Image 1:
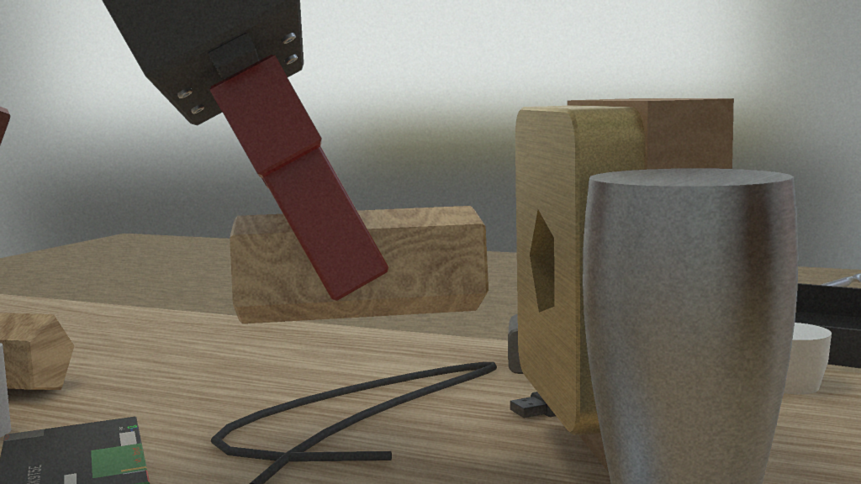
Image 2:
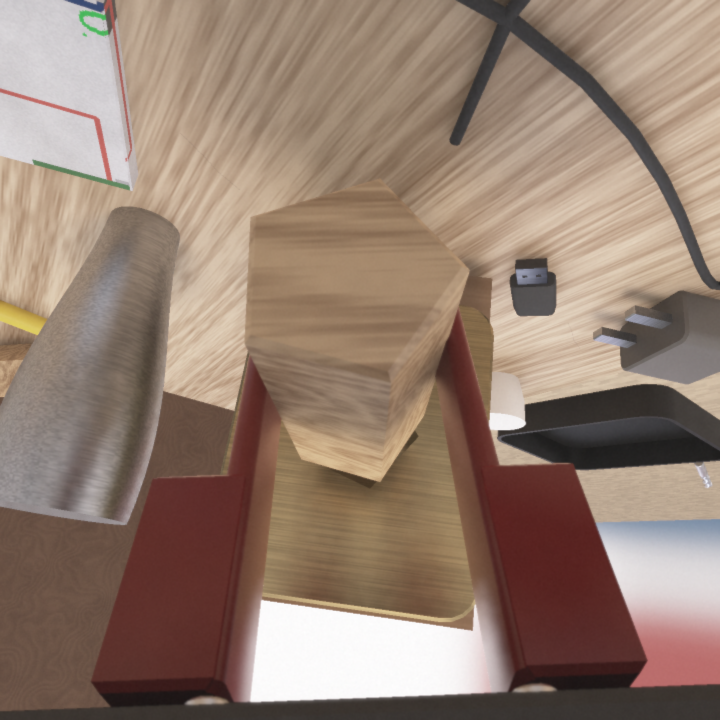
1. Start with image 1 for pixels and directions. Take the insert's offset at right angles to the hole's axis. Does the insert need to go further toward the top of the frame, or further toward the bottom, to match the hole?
Further toward the bottom
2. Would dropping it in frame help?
Yes
